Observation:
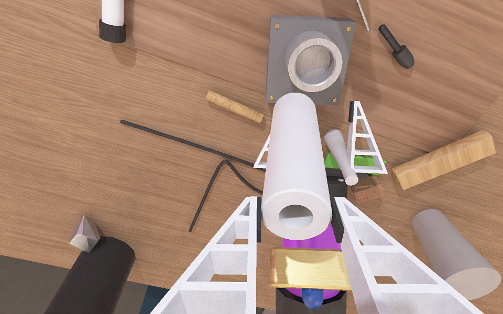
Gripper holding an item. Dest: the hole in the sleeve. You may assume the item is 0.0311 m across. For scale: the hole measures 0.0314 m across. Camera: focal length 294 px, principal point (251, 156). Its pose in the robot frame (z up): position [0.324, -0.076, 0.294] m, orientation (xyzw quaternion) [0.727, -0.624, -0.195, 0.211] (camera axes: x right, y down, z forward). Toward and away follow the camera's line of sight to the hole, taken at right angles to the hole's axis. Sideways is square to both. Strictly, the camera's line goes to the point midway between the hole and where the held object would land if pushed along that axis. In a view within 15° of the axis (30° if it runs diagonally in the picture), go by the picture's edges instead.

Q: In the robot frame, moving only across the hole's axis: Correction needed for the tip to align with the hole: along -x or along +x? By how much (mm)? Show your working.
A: Move right ≈ 26.7 mm, along [0.55, -0.84, 0.00]
Move to the far side ≈ -11.0 mm, along [-0.84, -0.55, 0.00]
x: 26.7 × 0.55 + -11.0 × -0.84 = 23.9 mm
So: +x, 23.9 mm

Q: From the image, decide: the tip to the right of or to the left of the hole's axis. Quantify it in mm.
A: Left, 26.7 mm

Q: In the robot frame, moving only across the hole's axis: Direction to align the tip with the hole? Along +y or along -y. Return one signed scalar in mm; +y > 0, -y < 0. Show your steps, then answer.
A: Move right ≈ 26.7 mm, along [0.55, -0.84, 0.00]
Move to the far side ≈ -11.0 mm, along [-0.84, -0.55, 0.00]
y: 26.7 × -0.84 + -11.0 × -0.55 = -16.4 mm
So: -16.4

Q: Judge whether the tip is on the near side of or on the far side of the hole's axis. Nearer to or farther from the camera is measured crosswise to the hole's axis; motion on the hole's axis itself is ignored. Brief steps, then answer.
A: Tip at (294, 112), hole at (315, 66)
Gap along the axis ≈ 43.6 mm
Pushed straight in, it lands at (289, 91)
Its miss has a component of 12.5 px to the far side
Scale that way ≈ 1.14 px/mm
Offset = 12.5 / 1.14 = 11.0 mm
So: Far side

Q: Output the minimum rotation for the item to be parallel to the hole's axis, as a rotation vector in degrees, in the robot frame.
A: [5, 1, 0]

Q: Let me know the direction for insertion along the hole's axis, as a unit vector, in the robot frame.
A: [0.00, 0.00, -1.00]

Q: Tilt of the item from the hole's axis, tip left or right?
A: Right
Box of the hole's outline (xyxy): [295, 46, 334, 85]
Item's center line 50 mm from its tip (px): (294, 149)
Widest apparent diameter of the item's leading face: 43 px
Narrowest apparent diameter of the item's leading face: 38 px
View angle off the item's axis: 25°
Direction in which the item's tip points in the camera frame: [0.11, -0.55, 0.82]
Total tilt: 5°
